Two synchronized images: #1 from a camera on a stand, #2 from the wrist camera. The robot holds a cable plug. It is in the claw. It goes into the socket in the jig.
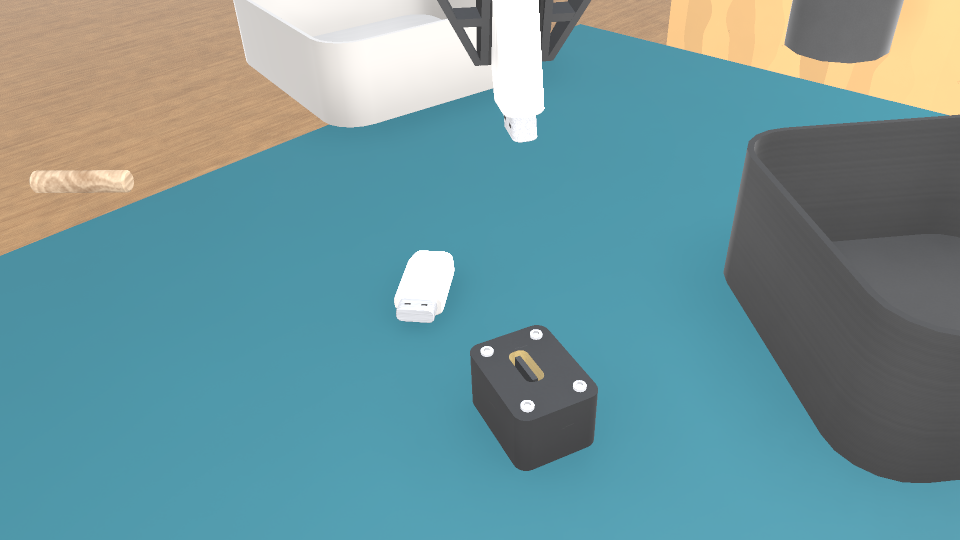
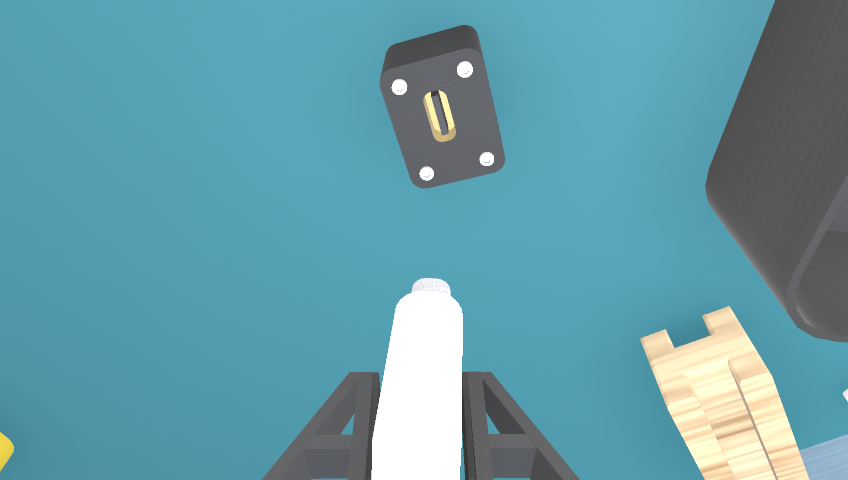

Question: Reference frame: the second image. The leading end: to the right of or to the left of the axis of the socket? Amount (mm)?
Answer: left, 2.0 mm

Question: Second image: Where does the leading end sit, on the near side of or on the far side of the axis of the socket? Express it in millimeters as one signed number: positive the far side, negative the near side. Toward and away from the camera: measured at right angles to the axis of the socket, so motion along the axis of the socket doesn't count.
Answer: 0.5

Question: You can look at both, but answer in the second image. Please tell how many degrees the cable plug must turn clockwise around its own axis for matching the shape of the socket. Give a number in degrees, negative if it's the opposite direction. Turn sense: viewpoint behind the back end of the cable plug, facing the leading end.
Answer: -16

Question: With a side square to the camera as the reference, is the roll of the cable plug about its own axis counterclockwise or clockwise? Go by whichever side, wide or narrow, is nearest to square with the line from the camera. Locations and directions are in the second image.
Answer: counterclockwise

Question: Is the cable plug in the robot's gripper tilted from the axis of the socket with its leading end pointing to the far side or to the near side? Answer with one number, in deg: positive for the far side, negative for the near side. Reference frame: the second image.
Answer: 6

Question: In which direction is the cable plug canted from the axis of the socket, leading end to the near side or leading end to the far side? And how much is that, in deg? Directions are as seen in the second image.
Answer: far side, 6 degrees

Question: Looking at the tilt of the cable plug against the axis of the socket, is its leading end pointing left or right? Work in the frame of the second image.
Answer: right

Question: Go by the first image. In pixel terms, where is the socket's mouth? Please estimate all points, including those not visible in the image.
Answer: (526, 365)

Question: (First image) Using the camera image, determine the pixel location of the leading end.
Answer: (520, 132)

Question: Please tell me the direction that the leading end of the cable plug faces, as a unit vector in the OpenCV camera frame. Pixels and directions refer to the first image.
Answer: [0.09, 0.86, 0.50]

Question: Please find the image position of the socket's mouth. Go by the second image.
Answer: (439, 116)

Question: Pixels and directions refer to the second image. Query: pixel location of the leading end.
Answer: (430, 315)

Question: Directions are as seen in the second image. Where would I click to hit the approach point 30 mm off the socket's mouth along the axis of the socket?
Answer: (440, 165)

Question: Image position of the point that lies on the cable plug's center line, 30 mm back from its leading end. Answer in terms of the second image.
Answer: (418, 451)

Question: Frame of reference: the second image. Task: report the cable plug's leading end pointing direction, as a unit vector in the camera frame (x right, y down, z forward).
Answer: [0.06, -0.49, 0.87]

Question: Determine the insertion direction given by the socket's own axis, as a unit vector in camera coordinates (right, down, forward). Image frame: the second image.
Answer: [0.02, -0.57, 0.82]

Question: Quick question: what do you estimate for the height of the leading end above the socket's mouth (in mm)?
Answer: 85.1 mm

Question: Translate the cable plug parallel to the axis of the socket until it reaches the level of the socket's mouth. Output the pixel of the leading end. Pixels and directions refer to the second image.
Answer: (433, 118)

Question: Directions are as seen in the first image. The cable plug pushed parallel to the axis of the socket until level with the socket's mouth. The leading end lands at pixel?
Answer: (520, 367)
